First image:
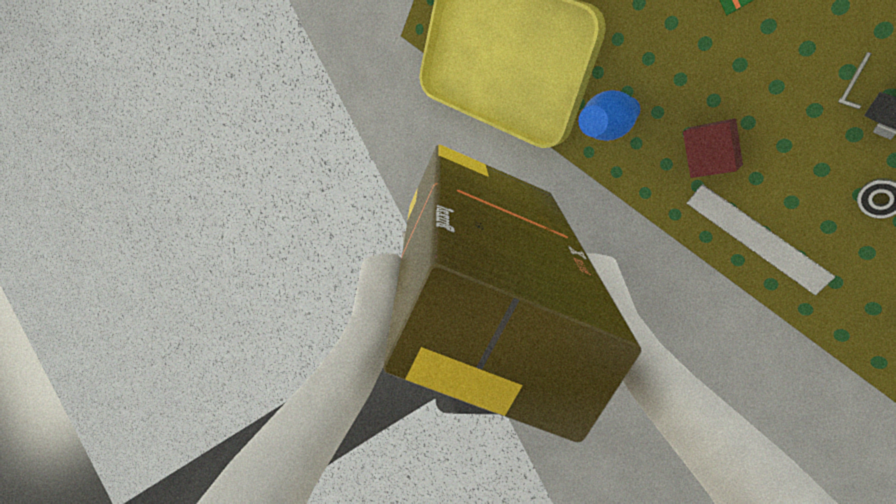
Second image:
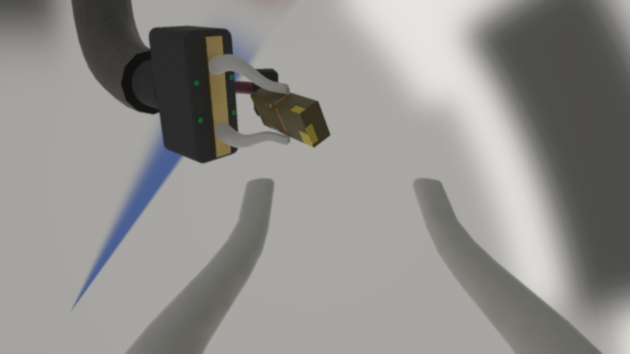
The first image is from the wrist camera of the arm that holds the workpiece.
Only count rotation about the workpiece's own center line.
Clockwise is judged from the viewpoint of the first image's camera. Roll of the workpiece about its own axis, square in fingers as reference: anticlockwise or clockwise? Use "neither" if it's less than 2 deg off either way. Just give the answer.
Clockwise
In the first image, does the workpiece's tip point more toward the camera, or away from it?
Away
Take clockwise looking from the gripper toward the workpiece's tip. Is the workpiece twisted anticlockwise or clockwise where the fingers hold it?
Clockwise
